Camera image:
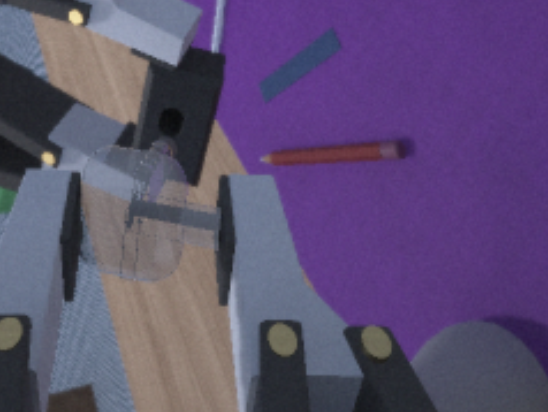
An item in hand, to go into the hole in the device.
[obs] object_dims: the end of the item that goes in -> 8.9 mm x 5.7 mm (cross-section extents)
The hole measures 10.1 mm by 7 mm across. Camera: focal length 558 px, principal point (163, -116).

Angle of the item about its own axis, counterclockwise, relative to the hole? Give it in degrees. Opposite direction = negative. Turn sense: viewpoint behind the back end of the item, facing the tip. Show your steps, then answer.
Across its tip, its midline runs from (155, 151) to (175, 154)
Matched to the hole, that would run from (156, 149) to (175, 156)
So it's rolled about 9° counterclockwise
Answer: 9
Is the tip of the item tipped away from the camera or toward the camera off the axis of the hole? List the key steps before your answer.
Tip at (165, 152)
30 mm back along its center line: (138, 199)
If it were straight, that would be at (147, 250)
The difference has a component of 38.6 px toward the camera
At about 3.51 px/mm, that's 38.6 / 3.51 = 11.0 mm
Its back end leans asin(11.0 / 30) = 22° that way, so its tip points away from the camera
Answer: Away
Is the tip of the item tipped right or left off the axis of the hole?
Right
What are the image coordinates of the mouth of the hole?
(171, 122)
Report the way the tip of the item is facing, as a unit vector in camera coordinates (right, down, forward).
[0.20, 0.12, 0.97]
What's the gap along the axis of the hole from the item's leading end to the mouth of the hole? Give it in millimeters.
15.2 mm
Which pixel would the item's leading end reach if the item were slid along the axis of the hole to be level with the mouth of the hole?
(172, 115)
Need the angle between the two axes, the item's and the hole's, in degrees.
23°
